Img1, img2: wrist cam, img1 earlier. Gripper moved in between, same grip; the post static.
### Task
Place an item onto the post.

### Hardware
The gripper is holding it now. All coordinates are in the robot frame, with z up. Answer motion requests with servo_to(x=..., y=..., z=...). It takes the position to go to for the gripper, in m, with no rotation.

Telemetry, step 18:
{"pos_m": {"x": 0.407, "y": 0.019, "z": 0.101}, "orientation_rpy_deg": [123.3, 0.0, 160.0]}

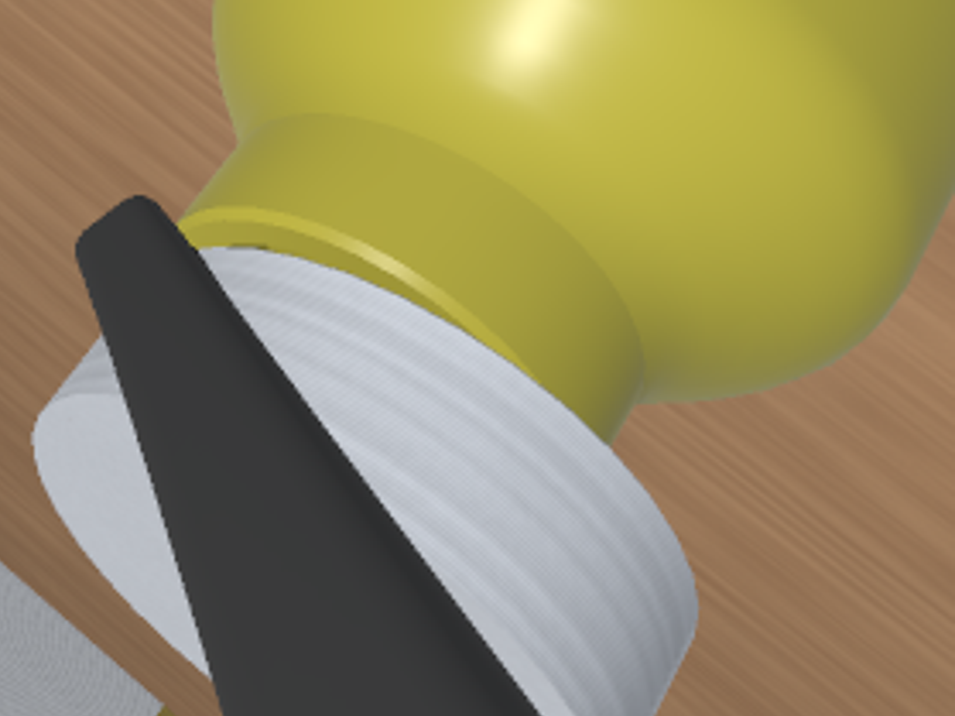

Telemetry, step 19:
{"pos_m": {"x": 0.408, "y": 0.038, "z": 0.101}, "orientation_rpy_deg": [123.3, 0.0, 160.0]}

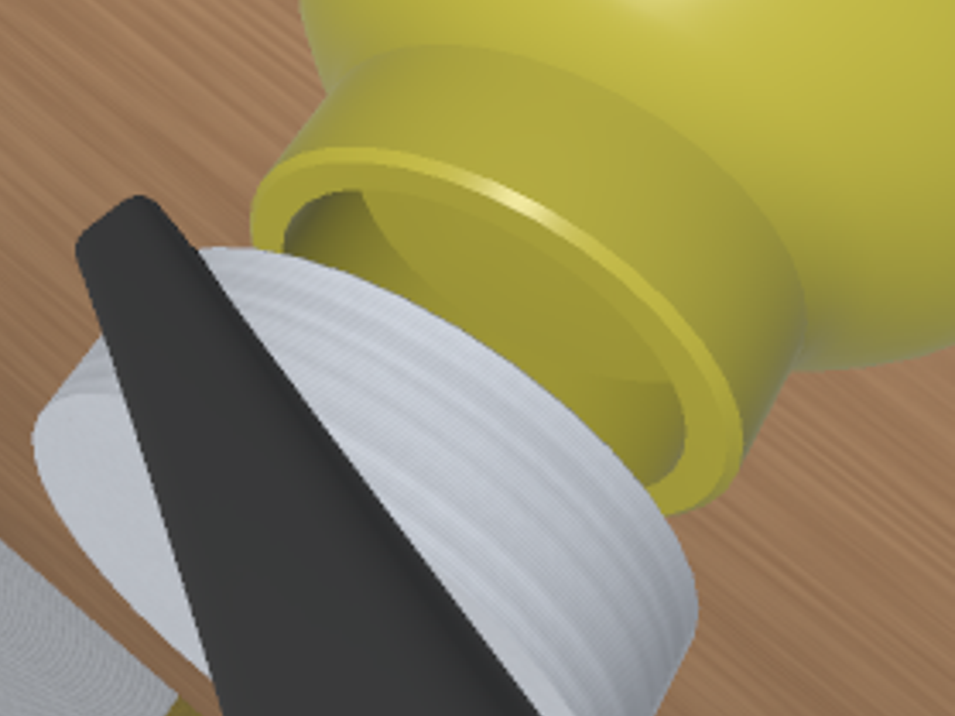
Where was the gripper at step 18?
{"x": 0.407, "y": 0.019, "z": 0.101}
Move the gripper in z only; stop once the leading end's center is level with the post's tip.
servo_to(x=0.408, y=0.038, z=0.088)
